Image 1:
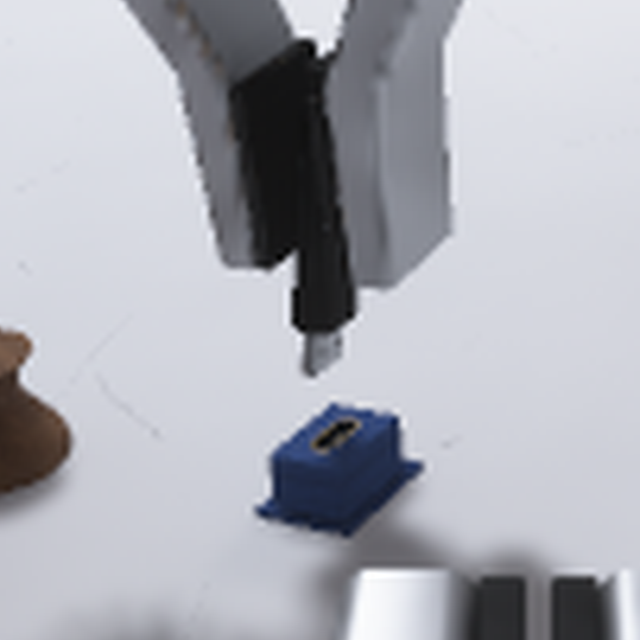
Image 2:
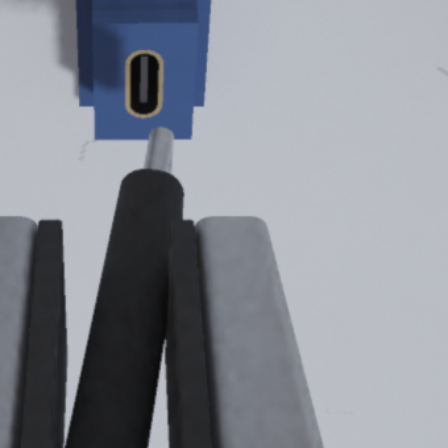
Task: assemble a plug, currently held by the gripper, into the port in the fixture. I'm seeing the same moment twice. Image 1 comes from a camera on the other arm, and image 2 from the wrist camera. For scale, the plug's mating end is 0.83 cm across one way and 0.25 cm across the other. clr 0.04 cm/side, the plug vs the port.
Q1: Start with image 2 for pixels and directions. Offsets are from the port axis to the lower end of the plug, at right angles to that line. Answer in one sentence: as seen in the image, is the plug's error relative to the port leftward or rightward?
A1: Its error is rightward.

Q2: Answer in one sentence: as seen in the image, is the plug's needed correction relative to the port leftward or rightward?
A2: Its needed correction is leftward.

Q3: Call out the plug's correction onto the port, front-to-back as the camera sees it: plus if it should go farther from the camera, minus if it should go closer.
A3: -1 mm

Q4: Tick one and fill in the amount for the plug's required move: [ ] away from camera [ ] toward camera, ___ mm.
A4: Toward camera, 1 mm

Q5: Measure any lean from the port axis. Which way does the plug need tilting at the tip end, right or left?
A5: Left

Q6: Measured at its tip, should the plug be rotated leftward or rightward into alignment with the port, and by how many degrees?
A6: Leftward, 9.1°

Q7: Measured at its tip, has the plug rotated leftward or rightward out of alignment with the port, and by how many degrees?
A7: Rightward, 9.1°
